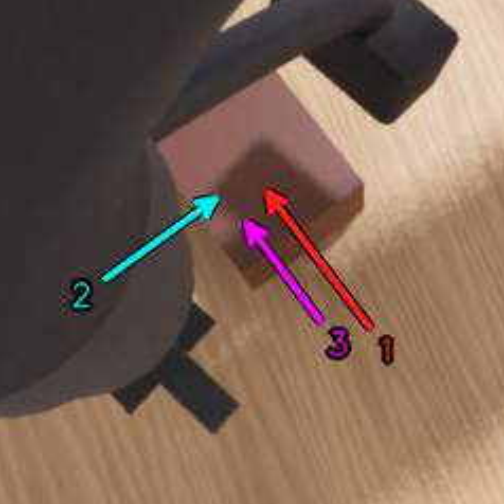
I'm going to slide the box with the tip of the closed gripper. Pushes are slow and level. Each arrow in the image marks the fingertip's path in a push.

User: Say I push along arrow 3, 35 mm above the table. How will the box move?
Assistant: It slides, and turns clockwise by about 10° (seen from above).
